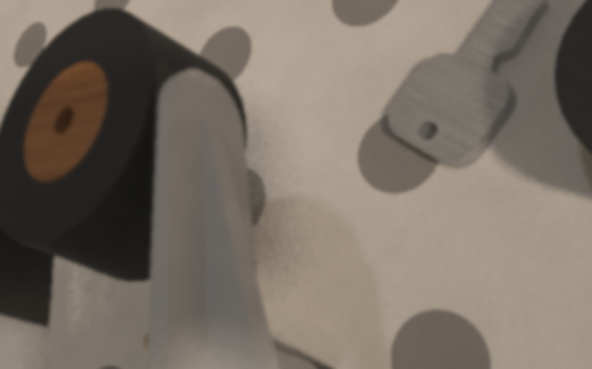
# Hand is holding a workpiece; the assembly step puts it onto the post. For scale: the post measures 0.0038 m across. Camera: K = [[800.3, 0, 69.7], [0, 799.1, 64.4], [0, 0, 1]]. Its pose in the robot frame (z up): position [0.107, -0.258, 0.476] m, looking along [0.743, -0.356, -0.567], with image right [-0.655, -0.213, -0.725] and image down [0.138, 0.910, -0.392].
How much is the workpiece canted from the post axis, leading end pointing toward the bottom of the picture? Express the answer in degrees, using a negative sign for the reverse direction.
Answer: 1
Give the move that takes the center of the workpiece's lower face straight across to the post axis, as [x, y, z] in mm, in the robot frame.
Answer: [-3.0, 28.7, 0.0]
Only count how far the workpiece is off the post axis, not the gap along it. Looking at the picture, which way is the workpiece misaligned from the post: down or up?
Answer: Up
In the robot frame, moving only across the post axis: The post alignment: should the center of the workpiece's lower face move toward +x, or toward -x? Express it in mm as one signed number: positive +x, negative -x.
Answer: -3.0
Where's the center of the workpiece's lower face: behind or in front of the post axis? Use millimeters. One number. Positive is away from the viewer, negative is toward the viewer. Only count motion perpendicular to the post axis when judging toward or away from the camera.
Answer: 9.6
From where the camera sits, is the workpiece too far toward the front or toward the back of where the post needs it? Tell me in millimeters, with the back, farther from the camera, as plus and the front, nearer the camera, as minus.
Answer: +9.6 mm
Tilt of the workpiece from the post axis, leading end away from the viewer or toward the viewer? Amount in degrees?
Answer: 5° toward
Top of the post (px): (148, 340)
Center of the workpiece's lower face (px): (158, 167)
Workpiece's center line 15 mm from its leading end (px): (93, 135)
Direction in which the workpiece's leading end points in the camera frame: [0.76, 0.42, 0.49]
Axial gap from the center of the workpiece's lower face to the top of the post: 1.9 mm
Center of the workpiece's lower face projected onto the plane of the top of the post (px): (165, 170)
